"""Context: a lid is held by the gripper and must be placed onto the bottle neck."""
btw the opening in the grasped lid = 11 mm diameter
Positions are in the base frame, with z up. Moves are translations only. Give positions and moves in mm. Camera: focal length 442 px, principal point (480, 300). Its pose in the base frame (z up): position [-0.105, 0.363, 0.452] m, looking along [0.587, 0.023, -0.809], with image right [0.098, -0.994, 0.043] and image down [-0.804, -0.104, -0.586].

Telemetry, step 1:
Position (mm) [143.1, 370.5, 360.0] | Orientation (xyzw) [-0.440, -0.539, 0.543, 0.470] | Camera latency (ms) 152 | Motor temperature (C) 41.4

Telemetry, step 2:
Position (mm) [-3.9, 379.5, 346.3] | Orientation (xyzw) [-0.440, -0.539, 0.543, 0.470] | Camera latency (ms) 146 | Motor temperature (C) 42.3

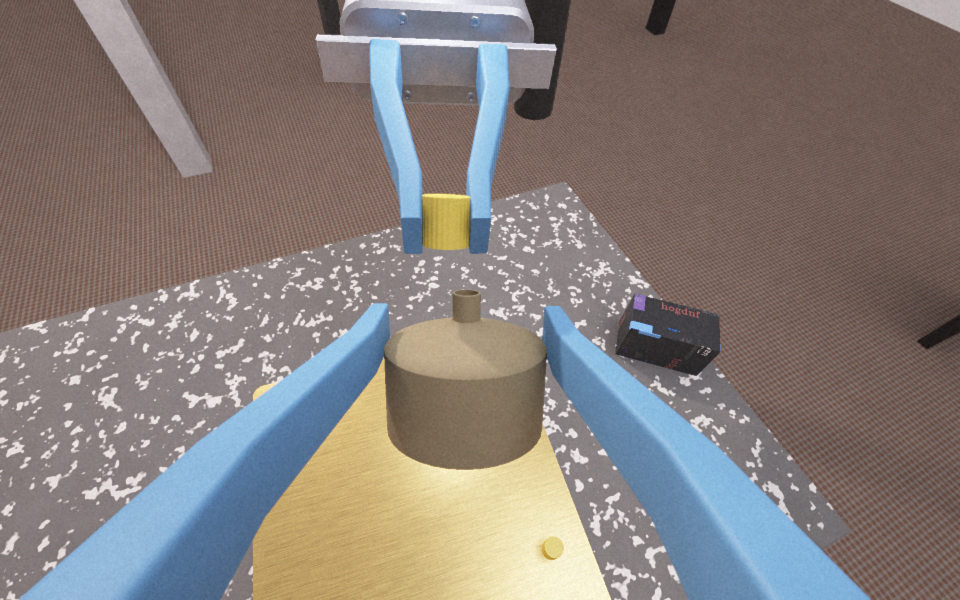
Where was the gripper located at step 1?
[143.1, 370.5, 360.0]
